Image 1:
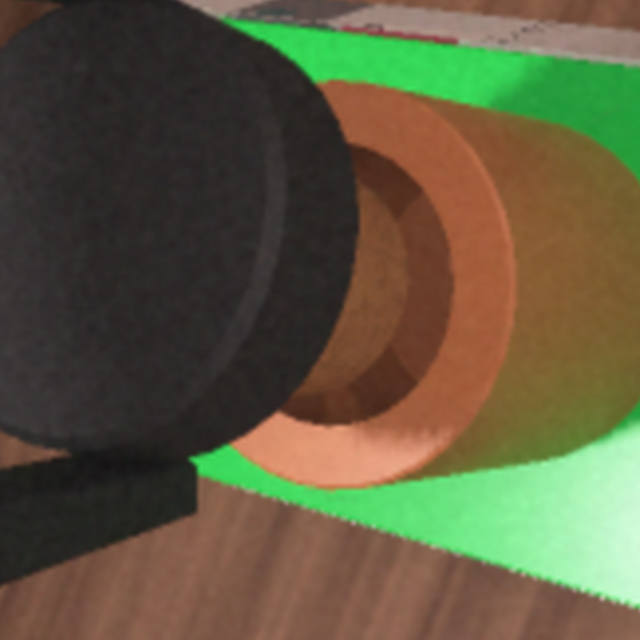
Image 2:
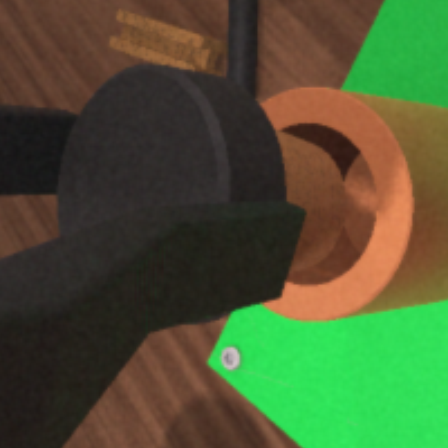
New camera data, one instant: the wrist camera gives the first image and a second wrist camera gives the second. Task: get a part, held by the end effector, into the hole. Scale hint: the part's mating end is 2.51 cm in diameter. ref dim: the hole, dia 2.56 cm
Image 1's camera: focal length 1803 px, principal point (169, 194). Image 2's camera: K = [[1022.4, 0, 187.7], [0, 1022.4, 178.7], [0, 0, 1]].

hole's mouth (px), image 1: (326, 283)
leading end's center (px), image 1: (309, 283)
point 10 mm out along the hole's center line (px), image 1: (266, 281)
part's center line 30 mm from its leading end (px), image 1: (106, 221)
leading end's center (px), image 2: (295, 205)
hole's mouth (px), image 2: (304, 204)
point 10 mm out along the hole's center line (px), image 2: (268, 204)
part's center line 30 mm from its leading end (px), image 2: (149, 195)
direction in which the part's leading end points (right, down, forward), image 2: [0.73, 0.07, 0.68]
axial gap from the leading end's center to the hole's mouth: 2.6 mm
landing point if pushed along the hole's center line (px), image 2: (304, 205)
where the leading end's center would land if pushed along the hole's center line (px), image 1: (324, 283)
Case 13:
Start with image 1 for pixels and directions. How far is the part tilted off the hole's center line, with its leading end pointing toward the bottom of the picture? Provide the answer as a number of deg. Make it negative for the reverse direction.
8
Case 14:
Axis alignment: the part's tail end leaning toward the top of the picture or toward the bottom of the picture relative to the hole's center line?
up
